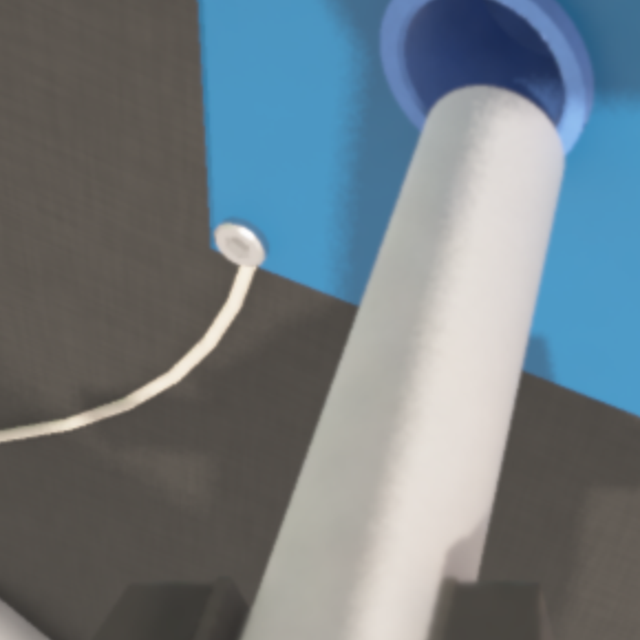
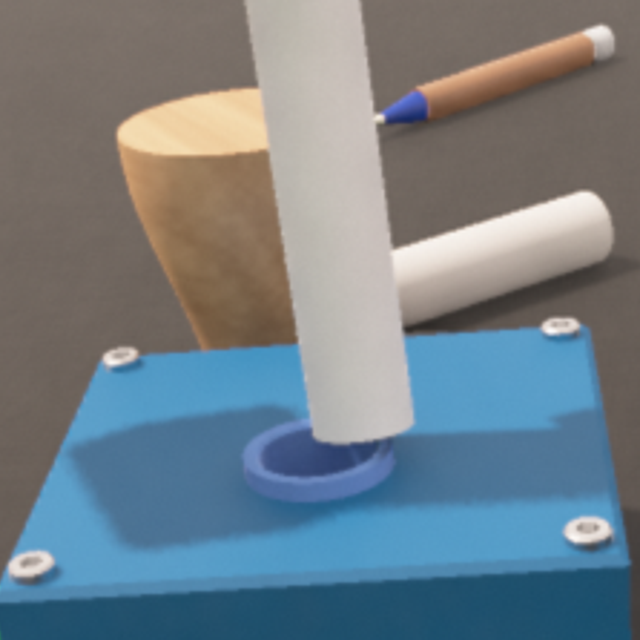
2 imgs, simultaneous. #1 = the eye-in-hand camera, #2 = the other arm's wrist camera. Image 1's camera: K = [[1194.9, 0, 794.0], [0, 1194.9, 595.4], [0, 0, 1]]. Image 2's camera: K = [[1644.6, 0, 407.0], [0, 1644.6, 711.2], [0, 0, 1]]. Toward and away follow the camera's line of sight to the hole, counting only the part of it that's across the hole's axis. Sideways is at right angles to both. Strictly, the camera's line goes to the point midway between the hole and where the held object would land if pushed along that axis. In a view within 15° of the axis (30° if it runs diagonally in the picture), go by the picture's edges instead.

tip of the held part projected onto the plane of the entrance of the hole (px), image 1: (499, 144)
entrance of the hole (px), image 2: (317, 448)
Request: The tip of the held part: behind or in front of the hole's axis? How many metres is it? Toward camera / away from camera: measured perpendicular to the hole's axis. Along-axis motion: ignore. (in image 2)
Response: behind, 0.002 m
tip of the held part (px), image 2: (363, 428)
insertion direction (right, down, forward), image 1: [0.18, -0.76, 0.62]
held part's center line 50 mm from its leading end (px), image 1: (409, 453)
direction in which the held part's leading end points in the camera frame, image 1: [0.00, -0.78, 0.62]
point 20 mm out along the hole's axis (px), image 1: (416, 175)
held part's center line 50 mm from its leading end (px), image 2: (316, 95)
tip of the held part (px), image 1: (494, 151)
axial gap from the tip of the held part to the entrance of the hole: 0.002 m
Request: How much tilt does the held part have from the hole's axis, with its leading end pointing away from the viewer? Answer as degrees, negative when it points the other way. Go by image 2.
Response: -10
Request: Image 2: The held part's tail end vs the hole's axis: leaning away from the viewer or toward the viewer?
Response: away
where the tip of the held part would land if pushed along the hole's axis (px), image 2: (364, 437)
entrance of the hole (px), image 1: (483, 79)
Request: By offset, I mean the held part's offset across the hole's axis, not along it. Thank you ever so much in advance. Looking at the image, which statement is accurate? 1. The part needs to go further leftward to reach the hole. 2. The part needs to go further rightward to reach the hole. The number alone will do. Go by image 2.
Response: 1
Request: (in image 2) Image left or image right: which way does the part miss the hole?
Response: Image right
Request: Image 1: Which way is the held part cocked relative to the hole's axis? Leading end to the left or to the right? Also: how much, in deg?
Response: left, 9 deg
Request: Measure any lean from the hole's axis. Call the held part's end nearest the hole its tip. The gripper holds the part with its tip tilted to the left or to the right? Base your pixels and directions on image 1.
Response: The tip is tilted to the left.
